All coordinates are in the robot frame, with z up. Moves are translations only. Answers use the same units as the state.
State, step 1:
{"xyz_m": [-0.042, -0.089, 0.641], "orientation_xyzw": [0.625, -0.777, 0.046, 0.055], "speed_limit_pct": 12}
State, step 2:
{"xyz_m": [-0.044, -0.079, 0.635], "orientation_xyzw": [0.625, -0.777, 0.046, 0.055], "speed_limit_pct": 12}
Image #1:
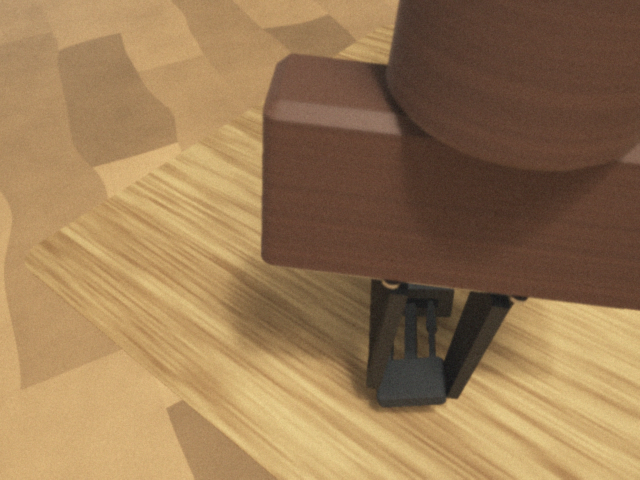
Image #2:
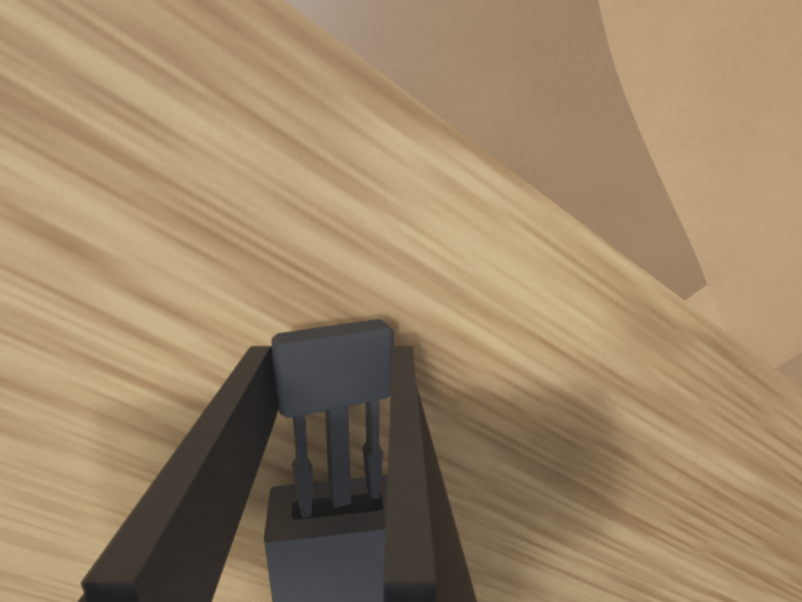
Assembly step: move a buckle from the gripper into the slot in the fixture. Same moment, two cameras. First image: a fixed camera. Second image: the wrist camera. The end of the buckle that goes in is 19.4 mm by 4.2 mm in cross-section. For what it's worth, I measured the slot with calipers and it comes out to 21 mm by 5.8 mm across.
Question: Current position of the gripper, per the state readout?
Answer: [-0.044, -0.079, 0.635]
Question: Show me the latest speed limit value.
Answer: 12%
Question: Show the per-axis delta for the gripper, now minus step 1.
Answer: [-0.002, 0.010, -0.006]
